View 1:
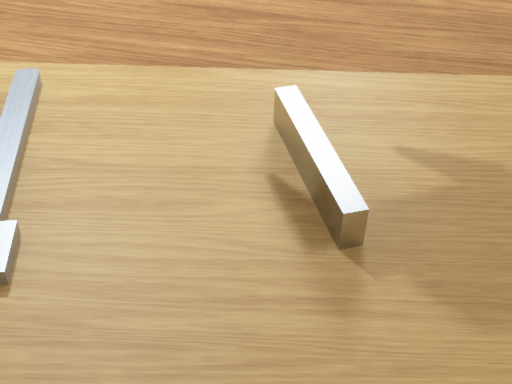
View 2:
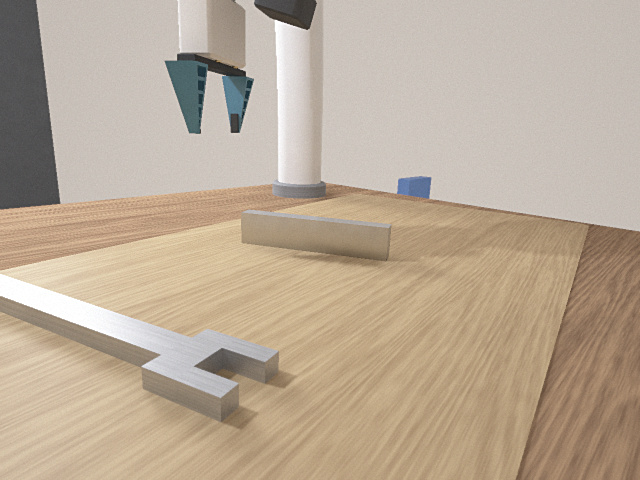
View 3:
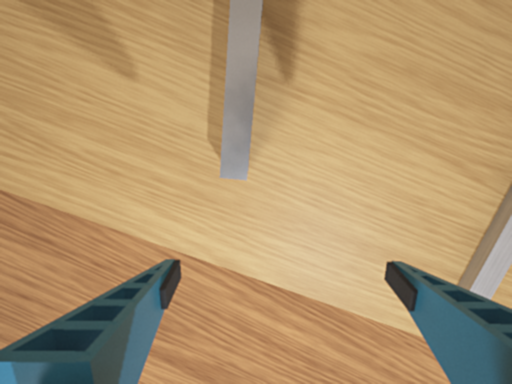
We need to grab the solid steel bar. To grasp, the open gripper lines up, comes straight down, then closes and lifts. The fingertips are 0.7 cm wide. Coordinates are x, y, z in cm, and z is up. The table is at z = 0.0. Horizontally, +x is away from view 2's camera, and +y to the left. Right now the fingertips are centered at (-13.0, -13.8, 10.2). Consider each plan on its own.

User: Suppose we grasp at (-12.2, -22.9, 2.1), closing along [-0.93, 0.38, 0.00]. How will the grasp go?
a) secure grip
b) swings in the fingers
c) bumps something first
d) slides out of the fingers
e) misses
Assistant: a

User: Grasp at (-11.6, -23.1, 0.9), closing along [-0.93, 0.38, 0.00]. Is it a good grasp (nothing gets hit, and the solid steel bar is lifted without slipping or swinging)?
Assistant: Yes.

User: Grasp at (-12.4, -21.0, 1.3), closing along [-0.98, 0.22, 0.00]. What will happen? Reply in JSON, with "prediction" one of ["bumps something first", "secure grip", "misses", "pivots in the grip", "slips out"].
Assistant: {"prediction": "secure grip"}

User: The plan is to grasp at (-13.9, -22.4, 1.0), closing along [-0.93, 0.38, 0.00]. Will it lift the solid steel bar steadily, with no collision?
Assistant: Yes.

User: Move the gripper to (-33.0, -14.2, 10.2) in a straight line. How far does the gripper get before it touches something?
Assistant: All the way

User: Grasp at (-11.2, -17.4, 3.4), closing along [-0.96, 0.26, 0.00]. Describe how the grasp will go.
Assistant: The fingers miss it, and close on air.

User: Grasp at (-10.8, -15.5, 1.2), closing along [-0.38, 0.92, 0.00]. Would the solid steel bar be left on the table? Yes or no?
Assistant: Yes

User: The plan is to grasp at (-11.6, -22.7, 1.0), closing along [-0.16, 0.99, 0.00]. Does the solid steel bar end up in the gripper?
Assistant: No.

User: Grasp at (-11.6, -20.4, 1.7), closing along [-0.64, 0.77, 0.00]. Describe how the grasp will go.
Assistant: It swings in the fingers, since they grip too far from its center of mass.

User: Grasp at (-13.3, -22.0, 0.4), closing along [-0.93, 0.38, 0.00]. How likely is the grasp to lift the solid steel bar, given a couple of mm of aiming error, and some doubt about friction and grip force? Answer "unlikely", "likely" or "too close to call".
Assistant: likely
